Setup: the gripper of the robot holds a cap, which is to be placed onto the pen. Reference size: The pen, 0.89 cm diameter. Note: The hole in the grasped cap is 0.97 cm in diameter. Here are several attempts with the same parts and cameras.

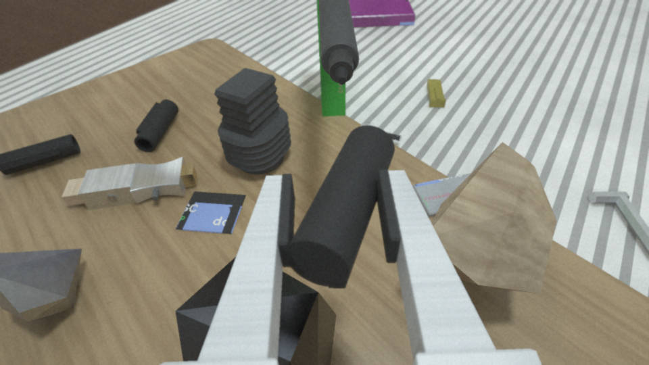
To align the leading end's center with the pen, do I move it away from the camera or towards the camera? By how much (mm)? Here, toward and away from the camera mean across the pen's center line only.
Towards, 2.2 mm
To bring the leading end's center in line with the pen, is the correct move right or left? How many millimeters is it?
Left, 5.6 mm
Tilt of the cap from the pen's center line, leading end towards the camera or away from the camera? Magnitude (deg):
Away, 8 deg
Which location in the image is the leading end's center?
[370, 145]
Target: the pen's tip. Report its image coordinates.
[342, 81]
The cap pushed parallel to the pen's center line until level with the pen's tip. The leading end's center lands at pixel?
[360, 84]

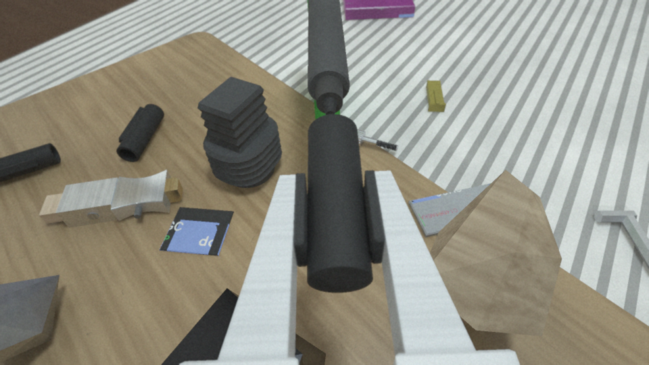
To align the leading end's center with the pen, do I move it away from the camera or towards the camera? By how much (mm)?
Away, 3.6 mm
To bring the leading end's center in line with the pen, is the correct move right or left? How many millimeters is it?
Left, 0.4 mm
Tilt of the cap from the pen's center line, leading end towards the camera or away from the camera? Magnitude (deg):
Towards, 4 deg
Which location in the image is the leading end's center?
[332, 131]
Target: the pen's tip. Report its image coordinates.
[330, 114]
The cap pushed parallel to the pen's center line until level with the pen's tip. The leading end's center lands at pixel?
[331, 104]

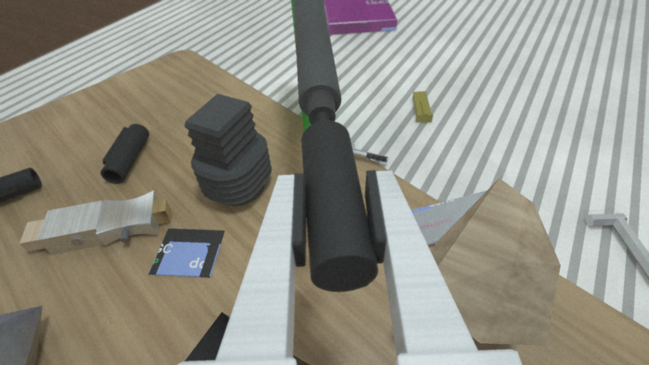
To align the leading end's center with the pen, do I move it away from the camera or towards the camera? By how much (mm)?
Away, 2.4 mm
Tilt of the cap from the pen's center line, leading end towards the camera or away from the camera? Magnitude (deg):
Away, 1 deg
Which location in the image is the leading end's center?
[325, 139]
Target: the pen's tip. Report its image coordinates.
[323, 129]
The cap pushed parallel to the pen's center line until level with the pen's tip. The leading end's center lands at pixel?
[323, 122]

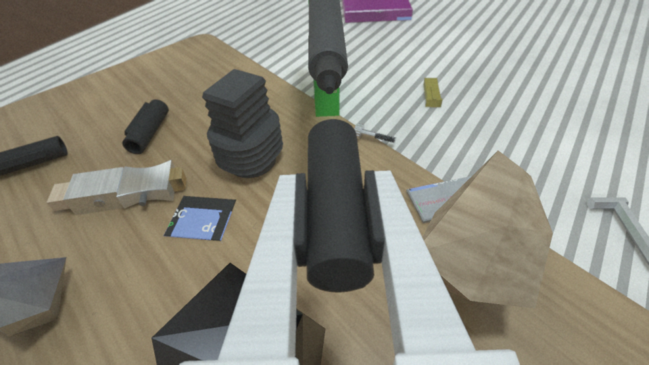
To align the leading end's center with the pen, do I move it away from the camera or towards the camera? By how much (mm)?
0.0 mm
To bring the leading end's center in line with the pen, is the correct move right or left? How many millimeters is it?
0.0 mm
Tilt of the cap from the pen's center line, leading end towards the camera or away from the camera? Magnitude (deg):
0 deg
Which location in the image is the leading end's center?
[332, 138]
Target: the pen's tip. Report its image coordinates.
[329, 90]
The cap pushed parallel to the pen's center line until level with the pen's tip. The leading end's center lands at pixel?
[329, 90]

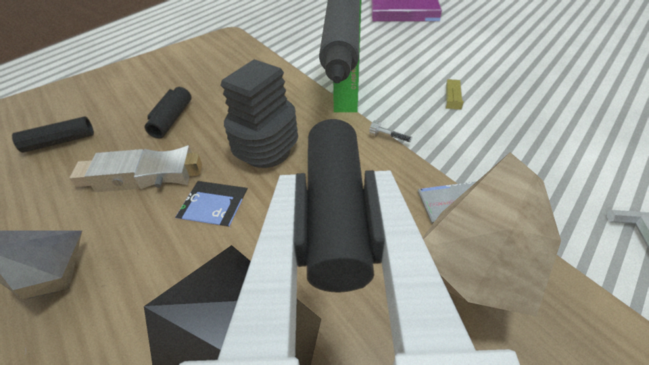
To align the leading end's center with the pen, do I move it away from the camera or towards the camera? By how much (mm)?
Towards, 2.1 mm
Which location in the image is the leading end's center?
[332, 138]
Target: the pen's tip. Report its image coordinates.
[336, 79]
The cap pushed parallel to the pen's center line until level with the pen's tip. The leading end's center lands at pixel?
[336, 85]

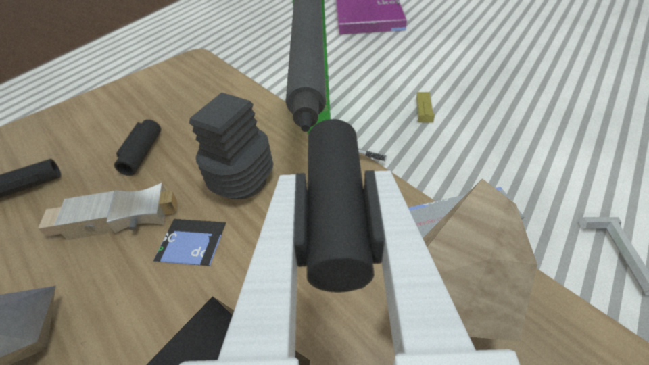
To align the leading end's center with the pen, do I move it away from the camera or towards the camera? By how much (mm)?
Away, 7.6 mm
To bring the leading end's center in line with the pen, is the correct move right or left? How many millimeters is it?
Left, 7.6 mm
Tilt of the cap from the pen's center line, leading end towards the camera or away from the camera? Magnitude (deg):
0 deg
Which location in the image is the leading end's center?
[332, 138]
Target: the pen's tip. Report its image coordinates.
[305, 128]
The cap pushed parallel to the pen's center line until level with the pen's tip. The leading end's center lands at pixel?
[330, 107]

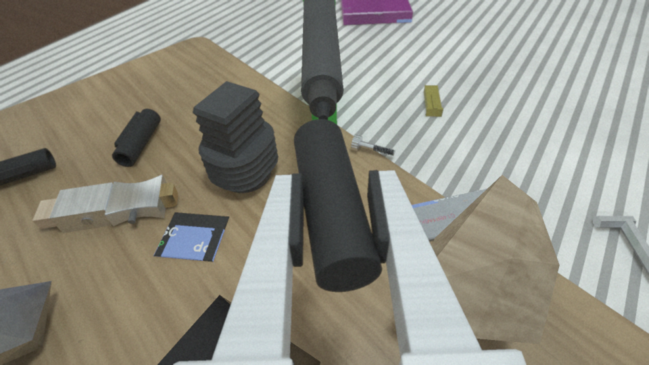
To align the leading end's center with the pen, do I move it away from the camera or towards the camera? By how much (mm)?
Away, 1.7 mm
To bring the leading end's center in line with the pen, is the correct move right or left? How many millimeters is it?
Right, 1.6 mm
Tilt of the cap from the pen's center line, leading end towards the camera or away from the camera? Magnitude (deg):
0 deg
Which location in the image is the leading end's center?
[318, 138]
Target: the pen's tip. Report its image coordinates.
[323, 119]
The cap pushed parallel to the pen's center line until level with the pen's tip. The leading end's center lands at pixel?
[317, 114]

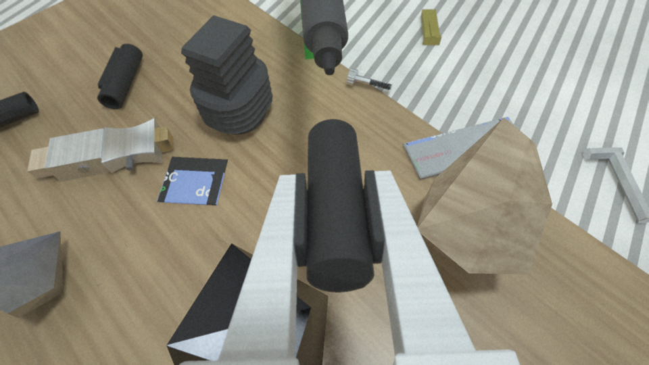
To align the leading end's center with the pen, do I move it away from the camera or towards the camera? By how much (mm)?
Towards, 6.1 mm
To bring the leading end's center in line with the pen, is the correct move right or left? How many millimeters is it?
Right, 1.2 mm
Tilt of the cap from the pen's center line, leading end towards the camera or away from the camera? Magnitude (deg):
Away, 13 deg
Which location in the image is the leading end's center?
[332, 138]
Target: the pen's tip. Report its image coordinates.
[329, 71]
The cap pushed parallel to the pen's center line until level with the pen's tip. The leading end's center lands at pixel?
[327, 88]
